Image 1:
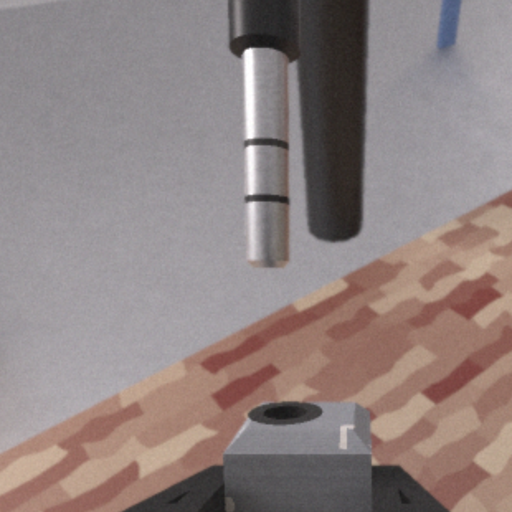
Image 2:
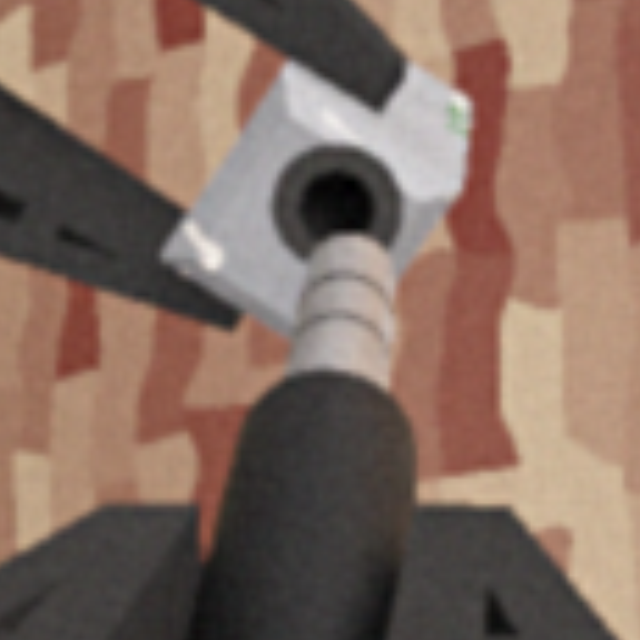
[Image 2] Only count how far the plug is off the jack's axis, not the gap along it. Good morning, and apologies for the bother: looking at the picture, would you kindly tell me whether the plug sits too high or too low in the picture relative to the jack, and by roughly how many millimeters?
Too high, by 1 mm

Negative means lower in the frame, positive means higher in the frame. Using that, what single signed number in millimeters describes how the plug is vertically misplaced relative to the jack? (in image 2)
+1 mm

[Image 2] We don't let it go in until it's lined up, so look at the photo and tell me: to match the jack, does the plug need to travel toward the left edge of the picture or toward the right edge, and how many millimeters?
Toward the left edge, 3 mm

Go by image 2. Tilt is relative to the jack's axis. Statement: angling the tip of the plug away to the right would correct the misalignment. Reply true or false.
true

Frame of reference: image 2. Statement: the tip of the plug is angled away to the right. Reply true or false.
false

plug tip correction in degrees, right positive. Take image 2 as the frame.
3

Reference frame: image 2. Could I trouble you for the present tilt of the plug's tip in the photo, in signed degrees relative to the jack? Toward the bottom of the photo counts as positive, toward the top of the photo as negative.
-2°
